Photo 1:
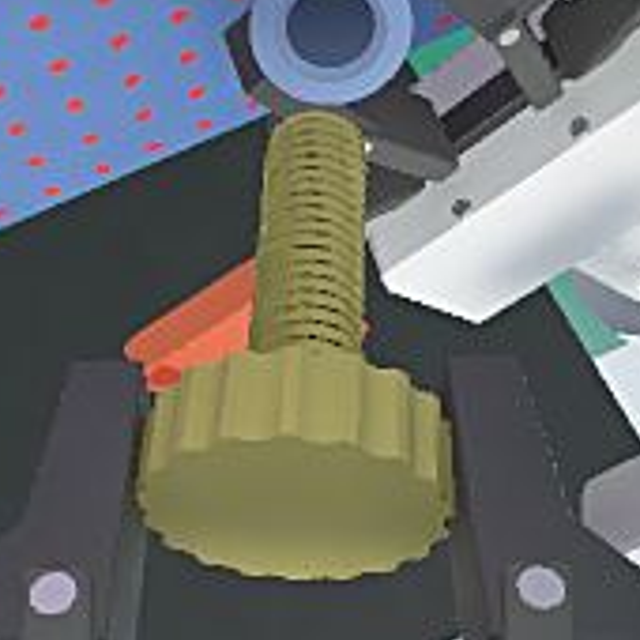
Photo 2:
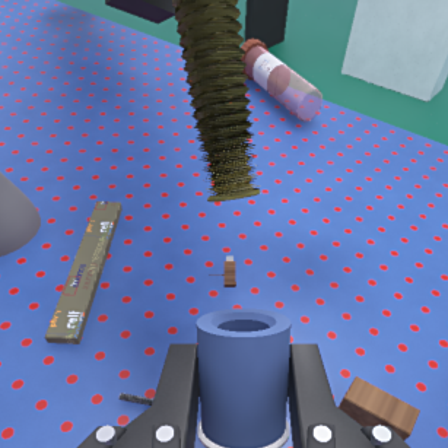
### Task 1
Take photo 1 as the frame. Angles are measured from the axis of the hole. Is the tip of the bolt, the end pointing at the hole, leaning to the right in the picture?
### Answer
Yes
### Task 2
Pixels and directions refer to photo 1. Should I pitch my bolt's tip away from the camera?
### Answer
Yes.
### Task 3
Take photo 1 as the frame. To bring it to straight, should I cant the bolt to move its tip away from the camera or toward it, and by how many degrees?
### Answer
Tip away from the camera, 8.0°
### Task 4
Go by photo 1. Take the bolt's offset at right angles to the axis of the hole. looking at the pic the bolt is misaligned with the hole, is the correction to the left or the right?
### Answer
to the right
